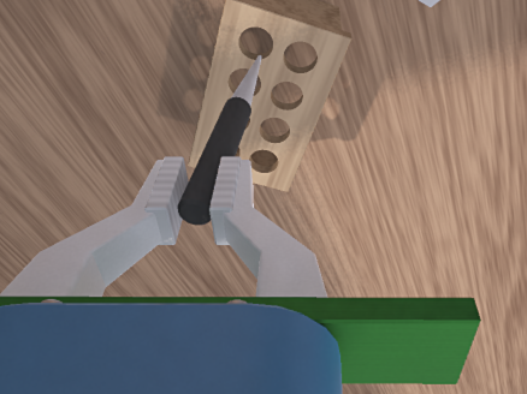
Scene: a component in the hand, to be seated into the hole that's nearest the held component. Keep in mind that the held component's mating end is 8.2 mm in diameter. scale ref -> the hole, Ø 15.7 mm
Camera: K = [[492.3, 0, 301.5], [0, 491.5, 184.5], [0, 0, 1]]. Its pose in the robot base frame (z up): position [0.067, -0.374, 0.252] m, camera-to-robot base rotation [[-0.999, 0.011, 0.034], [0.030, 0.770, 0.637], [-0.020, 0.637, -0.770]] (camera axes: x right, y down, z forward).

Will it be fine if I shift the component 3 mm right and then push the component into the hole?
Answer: No. That move goes the wrong way. Swing the component's back end 5° right, pivoting on its tip. Move the component 3 mm left. Then push it straight in.
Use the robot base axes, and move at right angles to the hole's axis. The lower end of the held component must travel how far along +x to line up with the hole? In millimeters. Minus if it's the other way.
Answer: 3
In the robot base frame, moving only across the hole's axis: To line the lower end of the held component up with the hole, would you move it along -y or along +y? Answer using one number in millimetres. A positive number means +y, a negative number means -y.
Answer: 2
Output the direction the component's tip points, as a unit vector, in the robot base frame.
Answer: [-0.10, 0.00, -1.00]
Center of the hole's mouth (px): (256, 43)
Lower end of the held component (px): (259, 57)
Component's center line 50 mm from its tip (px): (233, 119)
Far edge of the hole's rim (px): (252, 59)
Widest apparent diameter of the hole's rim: 35 px
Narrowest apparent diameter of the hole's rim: 32 px
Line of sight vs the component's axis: 27°
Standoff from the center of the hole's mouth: 17 mm
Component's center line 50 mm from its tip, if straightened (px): (247, 120)
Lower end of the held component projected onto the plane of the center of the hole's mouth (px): (263, 40)
